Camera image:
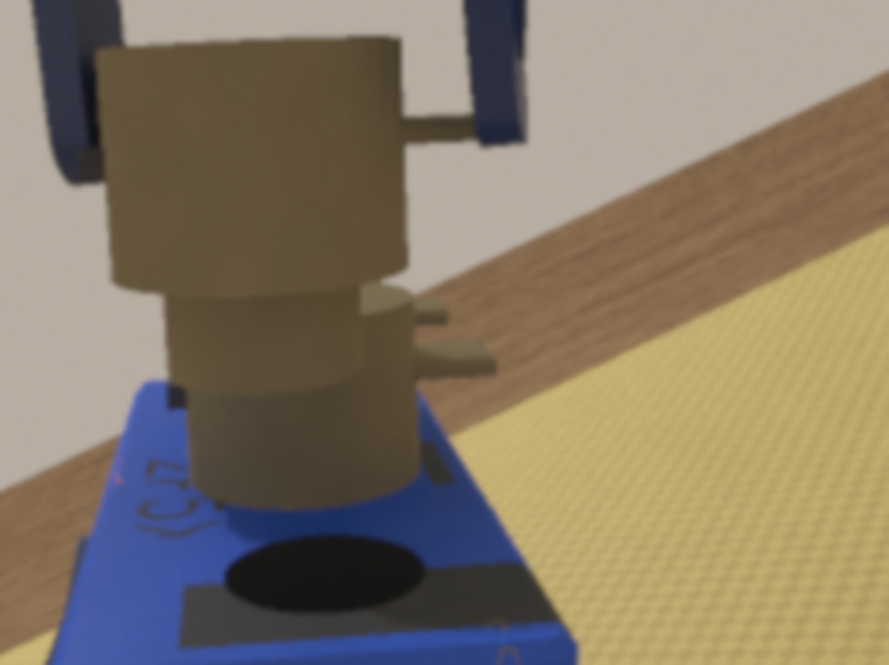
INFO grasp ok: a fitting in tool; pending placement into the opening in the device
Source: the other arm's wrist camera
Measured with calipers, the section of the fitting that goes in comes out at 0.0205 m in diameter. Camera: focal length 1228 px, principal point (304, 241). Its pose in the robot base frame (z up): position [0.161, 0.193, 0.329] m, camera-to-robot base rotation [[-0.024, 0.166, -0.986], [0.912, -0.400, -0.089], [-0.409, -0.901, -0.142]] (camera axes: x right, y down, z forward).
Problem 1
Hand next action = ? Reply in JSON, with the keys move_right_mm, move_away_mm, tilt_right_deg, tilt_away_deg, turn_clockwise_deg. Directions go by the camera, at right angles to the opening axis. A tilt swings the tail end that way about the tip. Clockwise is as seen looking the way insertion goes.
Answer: {"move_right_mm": 5.1, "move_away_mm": -1.5, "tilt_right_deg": 0, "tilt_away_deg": 0, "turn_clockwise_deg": 0}
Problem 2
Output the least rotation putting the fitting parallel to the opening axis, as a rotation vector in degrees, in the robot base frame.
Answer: [0, 0, 0]
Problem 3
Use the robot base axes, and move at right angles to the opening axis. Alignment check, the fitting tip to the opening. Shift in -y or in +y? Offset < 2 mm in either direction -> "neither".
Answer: +y
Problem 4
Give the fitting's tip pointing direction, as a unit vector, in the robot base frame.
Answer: [0.04, -0.37, -0.93]
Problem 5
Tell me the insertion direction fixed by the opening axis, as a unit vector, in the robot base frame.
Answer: [0.04, -0.36, -0.93]
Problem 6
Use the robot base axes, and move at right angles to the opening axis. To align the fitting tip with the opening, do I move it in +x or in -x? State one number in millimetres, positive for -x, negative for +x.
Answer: -1.3
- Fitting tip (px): (265, 371)
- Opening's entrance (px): (324, 571)
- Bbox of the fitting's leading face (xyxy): [172, 350, 358, 394]
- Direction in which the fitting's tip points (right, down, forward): [0.04, 0.99, 0.13]
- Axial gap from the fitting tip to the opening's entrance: 21.5 mm
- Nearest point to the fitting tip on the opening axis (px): (314, 372)
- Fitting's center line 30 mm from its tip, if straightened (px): (249, 82)
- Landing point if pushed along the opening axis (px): (276, 568)
